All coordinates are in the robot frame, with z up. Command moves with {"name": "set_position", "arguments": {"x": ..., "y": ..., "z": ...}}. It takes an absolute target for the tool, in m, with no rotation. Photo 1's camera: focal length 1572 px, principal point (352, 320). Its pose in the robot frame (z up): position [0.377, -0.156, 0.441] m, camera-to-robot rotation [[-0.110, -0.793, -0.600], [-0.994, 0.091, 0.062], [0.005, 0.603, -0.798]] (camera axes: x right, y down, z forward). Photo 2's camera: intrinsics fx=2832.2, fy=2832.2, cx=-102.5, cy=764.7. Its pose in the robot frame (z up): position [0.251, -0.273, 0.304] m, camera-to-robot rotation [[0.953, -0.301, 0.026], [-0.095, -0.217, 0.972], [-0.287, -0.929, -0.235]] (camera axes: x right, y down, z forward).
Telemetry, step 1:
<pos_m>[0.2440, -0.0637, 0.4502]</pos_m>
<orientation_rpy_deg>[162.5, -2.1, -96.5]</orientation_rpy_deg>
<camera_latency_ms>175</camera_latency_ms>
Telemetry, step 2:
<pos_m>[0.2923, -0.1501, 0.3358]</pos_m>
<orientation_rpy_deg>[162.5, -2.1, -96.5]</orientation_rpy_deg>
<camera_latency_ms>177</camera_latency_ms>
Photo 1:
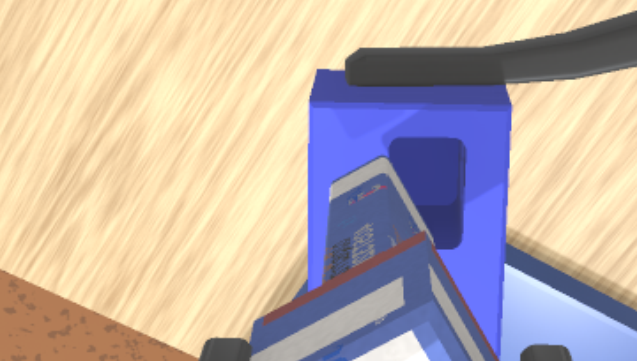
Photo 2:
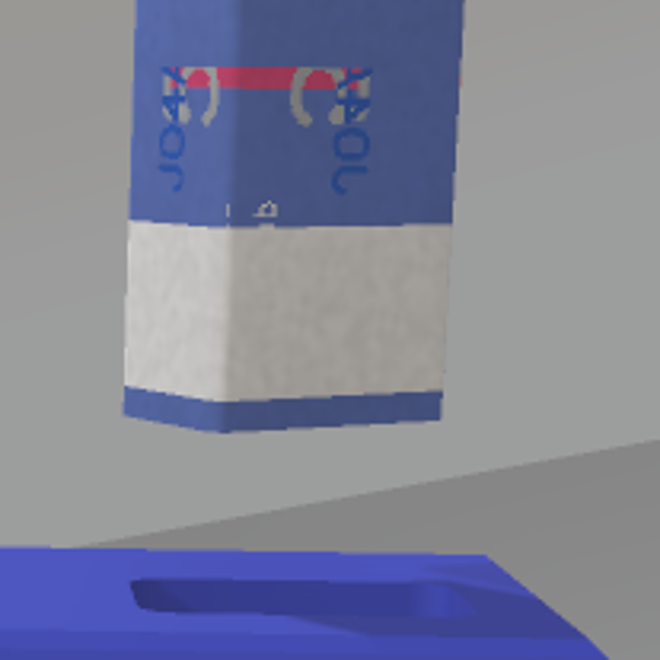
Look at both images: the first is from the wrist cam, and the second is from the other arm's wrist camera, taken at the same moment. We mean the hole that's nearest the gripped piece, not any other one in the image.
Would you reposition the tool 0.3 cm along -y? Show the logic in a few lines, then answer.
Now at [0.2923, -0.1501, 0.3358]
Move by [0.0000, -0.0030, 0.0000]
x: 0.2923 + 0.0000 = 0.2923
y: -0.1501 - 0.0030 = -0.1531
z: 0.3358 + 0.0000 = 0.3358
Answer: {"name": "set_position", "arguments": {"x": 0.2923, "y": -0.1531, "z": 0.3358}}
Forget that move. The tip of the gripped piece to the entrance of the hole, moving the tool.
{"name": "set_position", "arguments": {"x": 0.2900, "y": -0.1554, "z": 0.3290}}
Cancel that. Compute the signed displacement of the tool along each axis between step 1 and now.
[0.0483, -0.0864, -0.1144]
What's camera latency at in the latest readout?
177 ms
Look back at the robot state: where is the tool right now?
[0.2923, -0.1501, 0.3358]
